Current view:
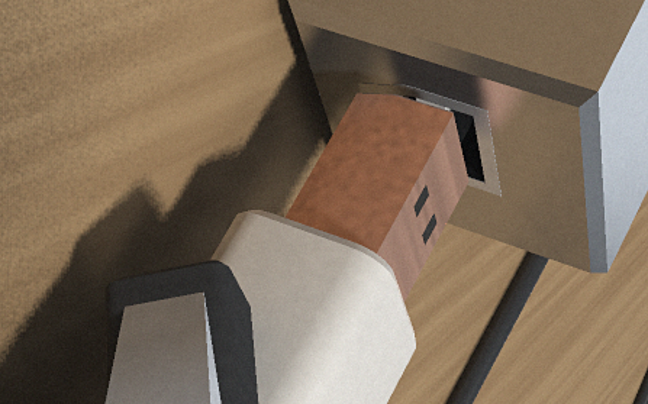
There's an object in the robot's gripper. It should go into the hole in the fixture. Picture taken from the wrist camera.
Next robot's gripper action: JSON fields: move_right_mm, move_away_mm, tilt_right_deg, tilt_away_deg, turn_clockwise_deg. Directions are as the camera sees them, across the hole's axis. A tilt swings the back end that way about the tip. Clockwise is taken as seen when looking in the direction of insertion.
{"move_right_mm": 1.1, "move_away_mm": 2.9, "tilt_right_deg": 0, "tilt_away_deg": 0, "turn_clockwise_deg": 1}
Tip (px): (413, 130)
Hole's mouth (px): (430, 134)
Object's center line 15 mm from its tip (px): (310, 315)
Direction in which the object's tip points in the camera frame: [0.45, -0.83, 0.32]
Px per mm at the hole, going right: 14.5
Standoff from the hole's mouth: 1.9 mm
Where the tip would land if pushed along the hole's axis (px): (426, 108)
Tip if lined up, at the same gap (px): (418, 155)
